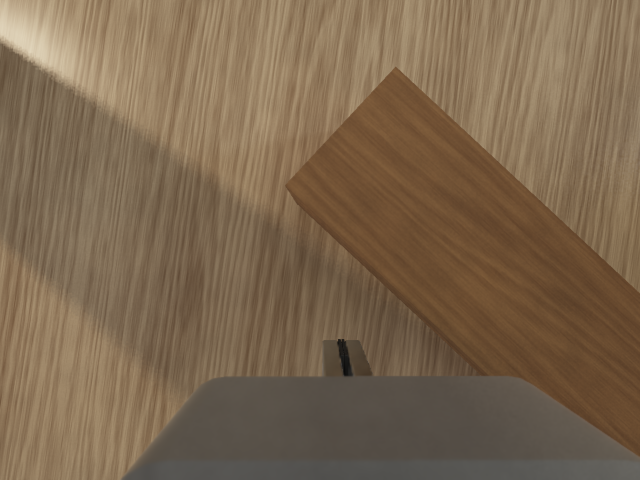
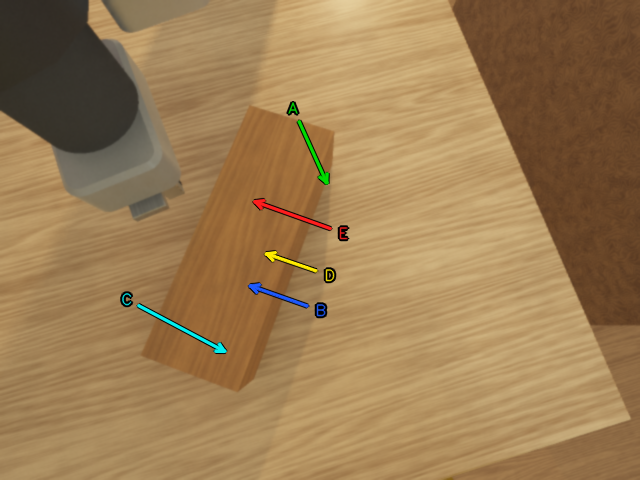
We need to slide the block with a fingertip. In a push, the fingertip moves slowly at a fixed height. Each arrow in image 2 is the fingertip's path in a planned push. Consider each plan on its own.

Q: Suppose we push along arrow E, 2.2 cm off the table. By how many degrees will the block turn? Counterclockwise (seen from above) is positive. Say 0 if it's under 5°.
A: 29

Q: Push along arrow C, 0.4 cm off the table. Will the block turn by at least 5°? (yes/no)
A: yes
